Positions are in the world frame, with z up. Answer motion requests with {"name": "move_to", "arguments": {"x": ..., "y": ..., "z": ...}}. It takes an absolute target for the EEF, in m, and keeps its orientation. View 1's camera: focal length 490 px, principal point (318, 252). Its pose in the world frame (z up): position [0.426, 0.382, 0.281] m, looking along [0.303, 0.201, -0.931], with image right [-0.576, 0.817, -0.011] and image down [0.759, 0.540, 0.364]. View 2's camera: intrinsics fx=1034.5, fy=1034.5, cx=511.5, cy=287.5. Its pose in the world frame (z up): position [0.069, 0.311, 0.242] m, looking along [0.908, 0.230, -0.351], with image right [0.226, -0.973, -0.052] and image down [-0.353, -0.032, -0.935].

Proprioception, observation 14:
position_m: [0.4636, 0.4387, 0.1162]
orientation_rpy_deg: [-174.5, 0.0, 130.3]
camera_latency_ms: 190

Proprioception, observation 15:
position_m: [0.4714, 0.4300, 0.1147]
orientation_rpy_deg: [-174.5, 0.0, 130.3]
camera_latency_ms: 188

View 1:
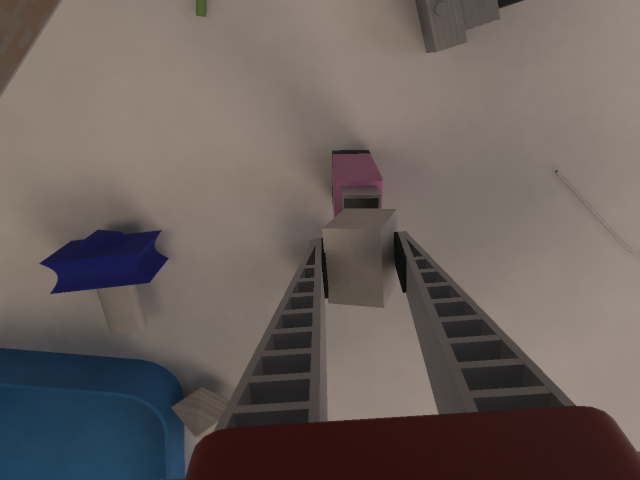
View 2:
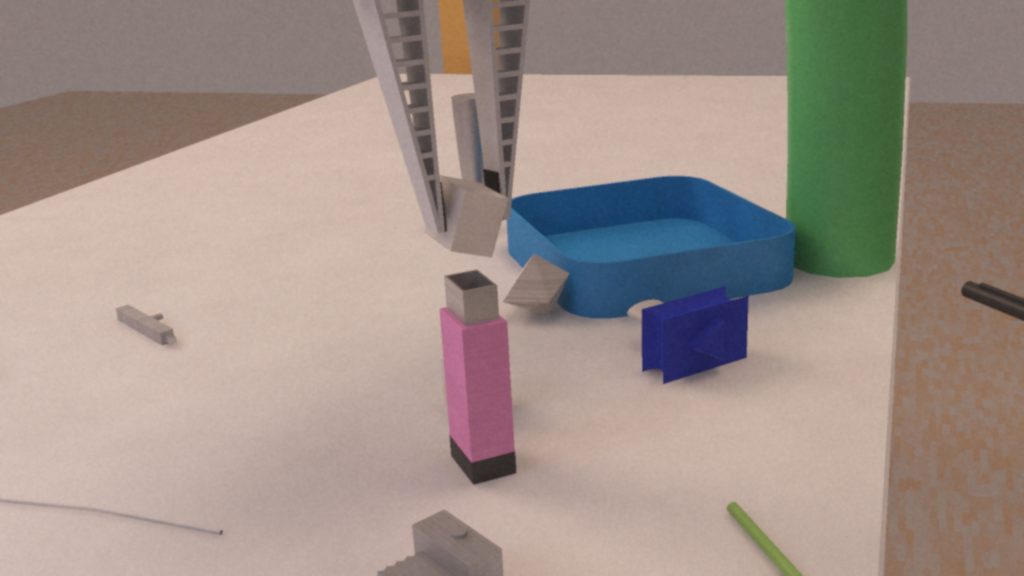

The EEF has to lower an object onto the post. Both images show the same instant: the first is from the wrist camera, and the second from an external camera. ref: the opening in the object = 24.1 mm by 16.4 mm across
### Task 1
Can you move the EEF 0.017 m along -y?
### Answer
{"name": "move_to", "arguments": {"x": 0.4714, "y": 0.4130, "z": 0.1147}}

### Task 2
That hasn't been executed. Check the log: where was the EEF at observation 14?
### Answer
[0.4636, 0.4387, 0.1162]

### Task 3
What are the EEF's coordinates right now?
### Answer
[0.4714, 0.4300, 0.1147]
